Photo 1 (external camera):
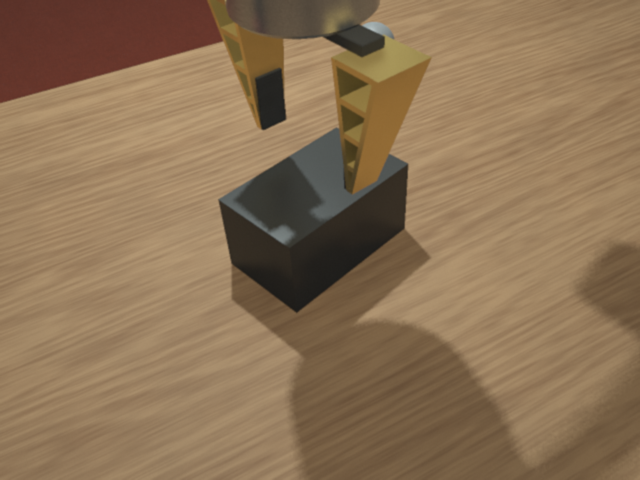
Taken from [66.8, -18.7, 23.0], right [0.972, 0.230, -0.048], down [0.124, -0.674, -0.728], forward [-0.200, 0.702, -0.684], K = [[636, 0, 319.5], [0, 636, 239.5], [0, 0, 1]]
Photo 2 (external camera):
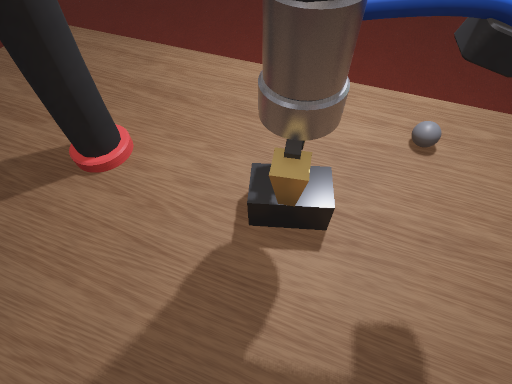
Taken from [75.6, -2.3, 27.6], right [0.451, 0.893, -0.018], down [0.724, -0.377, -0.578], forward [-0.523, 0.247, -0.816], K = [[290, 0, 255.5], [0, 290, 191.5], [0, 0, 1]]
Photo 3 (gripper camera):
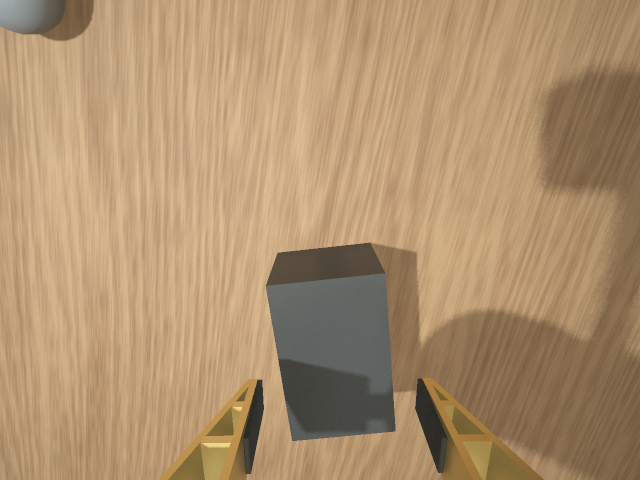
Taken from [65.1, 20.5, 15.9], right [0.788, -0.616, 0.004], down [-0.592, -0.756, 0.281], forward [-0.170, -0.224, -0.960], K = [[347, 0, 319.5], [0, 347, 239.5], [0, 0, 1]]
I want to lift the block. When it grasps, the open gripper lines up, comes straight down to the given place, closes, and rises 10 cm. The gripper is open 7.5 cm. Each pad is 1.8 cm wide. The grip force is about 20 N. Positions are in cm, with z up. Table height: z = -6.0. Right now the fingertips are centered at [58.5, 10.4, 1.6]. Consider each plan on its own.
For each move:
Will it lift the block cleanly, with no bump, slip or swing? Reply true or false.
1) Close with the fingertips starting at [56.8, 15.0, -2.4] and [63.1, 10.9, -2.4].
true
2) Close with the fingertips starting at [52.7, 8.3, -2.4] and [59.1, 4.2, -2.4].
true
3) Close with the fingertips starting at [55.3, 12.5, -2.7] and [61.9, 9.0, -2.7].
true
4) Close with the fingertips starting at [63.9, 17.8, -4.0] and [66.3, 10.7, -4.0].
false
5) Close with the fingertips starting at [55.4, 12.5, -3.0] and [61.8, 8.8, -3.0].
true
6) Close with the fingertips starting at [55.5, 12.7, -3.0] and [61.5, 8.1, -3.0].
true
